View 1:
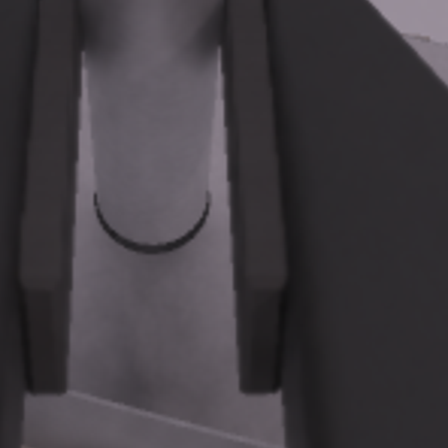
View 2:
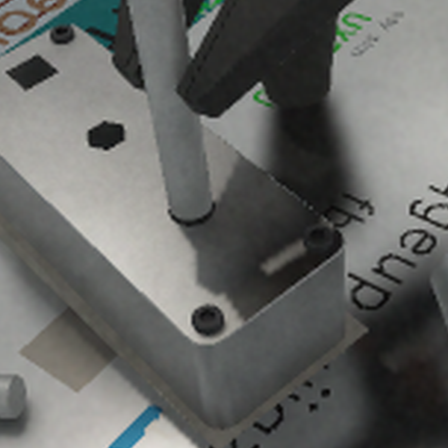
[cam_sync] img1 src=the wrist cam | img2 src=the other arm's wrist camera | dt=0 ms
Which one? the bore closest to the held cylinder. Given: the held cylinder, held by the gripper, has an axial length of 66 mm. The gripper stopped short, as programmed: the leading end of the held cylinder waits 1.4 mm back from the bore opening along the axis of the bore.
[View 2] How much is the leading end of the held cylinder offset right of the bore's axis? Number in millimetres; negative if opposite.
0.0
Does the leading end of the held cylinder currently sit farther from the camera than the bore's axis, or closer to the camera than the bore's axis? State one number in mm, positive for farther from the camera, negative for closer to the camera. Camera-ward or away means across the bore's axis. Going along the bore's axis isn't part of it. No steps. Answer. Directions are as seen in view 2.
0.0
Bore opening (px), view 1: [152, 199]
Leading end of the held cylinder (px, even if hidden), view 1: [152, 194]
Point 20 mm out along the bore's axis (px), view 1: [151, 111]
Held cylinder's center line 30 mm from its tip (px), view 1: [151, 46]
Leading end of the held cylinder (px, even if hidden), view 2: [191, 204]
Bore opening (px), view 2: [191, 208]
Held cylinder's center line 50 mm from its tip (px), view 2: [159, 24]
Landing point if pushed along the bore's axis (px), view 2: [191, 208]
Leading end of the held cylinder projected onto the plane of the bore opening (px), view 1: [152, 199]
